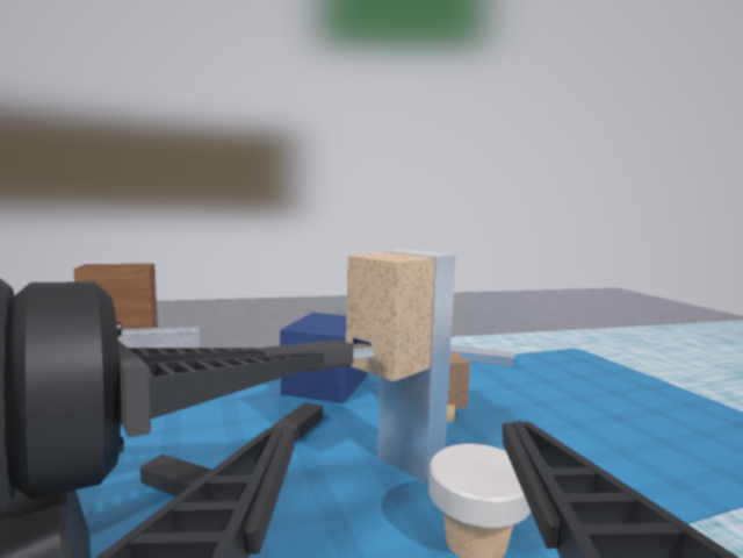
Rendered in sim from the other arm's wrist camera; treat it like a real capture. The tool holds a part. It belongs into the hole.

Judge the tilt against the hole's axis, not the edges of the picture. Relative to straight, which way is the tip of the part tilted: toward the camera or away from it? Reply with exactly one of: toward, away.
toward

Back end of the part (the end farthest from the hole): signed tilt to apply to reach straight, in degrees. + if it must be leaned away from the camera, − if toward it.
-11°

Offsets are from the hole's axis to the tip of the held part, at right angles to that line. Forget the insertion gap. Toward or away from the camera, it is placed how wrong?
Too much toward the camera

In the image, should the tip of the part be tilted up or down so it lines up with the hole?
up

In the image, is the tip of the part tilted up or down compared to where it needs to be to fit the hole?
down

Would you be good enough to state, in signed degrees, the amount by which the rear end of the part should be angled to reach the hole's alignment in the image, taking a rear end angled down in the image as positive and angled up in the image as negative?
+8°

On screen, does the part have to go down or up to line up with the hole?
Up

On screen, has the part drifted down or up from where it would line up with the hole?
Down

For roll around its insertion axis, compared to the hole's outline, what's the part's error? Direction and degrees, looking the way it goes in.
Counterclockwise 9°

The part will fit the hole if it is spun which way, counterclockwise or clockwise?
clockwise
